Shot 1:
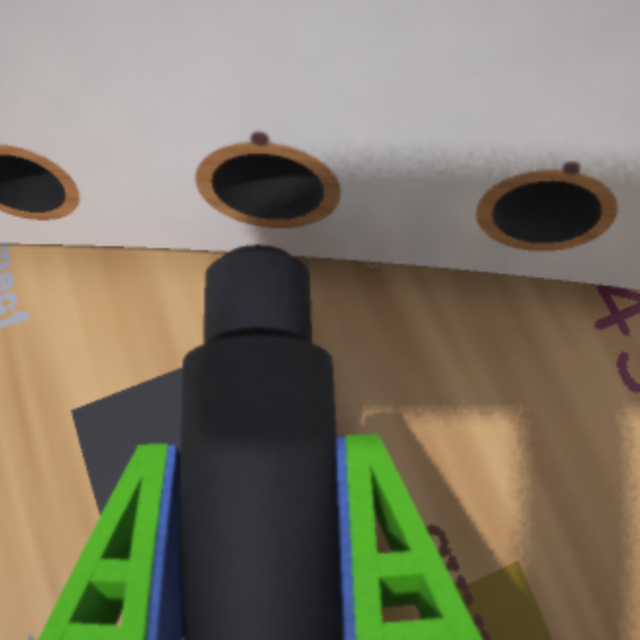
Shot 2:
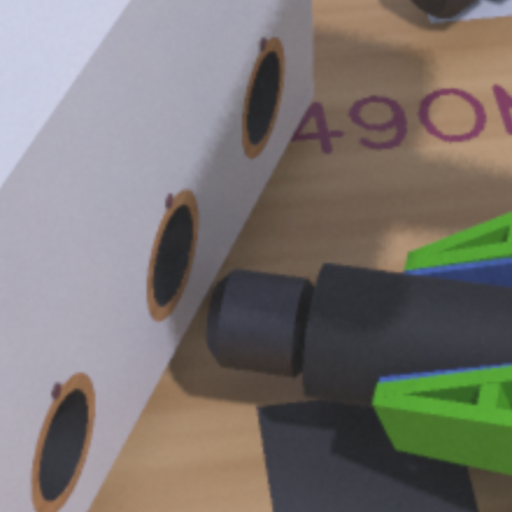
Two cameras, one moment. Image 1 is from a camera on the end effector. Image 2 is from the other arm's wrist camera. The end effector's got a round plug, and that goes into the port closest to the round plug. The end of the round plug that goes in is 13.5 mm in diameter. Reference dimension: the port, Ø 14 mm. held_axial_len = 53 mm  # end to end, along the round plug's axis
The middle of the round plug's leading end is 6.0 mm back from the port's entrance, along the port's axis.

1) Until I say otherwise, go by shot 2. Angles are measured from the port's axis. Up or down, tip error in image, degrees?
Down 6°

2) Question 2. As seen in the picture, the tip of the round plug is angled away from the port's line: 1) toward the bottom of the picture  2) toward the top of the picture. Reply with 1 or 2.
1

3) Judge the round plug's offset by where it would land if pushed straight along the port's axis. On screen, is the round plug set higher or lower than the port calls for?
lower

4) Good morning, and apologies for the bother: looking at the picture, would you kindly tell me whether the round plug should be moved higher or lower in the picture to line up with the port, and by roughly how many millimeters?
Higher, by 6.6 mm

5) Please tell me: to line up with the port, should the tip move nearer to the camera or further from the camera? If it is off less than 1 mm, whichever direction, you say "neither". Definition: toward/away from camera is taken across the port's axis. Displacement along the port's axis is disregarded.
Nearer

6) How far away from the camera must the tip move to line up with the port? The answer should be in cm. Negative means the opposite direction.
-0.52

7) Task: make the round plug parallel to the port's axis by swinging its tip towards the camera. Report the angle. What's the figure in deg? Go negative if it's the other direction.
-6

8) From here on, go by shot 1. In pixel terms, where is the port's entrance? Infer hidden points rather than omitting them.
[267, 188]

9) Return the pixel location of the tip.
[257, 263]

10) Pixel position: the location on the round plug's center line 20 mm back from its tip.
[258, 412]

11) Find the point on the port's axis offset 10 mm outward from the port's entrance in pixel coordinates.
[255, 259]

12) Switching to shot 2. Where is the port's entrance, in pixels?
[173, 255]

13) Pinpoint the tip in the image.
[214, 315]

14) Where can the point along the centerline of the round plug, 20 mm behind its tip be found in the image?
[360, 336]

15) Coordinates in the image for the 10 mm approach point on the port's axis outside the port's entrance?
[243, 272]

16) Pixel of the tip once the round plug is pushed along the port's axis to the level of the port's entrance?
[173, 306]

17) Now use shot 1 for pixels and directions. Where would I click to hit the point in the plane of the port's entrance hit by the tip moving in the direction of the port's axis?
[263, 224]
